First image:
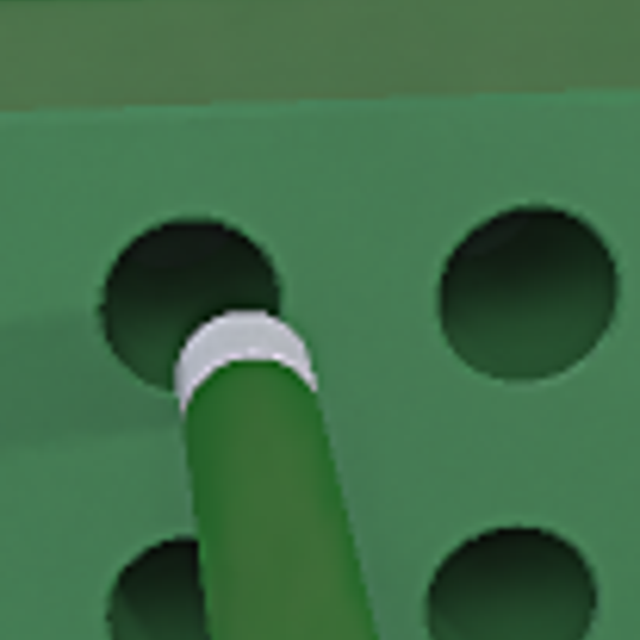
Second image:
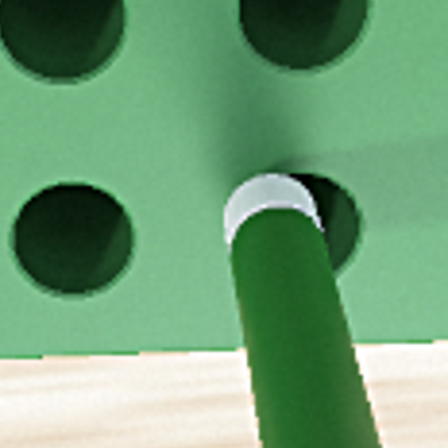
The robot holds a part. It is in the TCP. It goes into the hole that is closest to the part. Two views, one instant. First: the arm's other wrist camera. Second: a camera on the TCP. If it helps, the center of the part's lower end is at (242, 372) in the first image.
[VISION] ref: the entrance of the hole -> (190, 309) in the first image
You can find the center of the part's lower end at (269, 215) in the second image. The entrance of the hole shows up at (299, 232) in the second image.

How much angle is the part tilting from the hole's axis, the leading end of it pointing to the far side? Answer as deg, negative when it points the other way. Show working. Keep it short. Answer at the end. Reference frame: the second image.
If it were straight, the part would be seen about 25° from end-on
It's seen about 22° from end-on
Its back end leans 25 - 22 = 3° to the near side, so its leading end points to the far side
=> 3
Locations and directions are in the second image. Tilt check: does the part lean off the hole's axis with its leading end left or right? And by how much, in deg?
1° left
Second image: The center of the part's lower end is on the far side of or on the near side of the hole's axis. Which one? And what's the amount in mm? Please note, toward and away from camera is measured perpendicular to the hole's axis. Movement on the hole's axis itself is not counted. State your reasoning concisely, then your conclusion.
The second image: leading end at (269, 215), hole at (299, 232)
The first image: leading end at (242, 372), hole at (190, 309)
Let g be the gap along the axis, d the offset away from the second image's camera, and s the offset to the right in the second image
s ≈ -3.3 mm
In the second image it looks -2.9 mm out along the axis: 0.43 g + 0.9 d + 0.01 s = -2.9
In the first image it looks 6.0 mm out along the axis: 0.3 g - 0.95 d + 0.04 s = 6.0
Solving: g = 4.1 mm, d = -5.2 mm
=> 5.2 mm to the near side
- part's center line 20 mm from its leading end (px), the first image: (260, 464)
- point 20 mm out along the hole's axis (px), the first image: (203, 385)
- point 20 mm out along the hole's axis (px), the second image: (315, 303)
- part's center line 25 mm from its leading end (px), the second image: (287, 298)
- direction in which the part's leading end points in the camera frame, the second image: [-0.01, -0.52, 0.85]
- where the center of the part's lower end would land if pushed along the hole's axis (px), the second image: (266, 201)
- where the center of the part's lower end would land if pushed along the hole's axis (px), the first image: (239, 356)
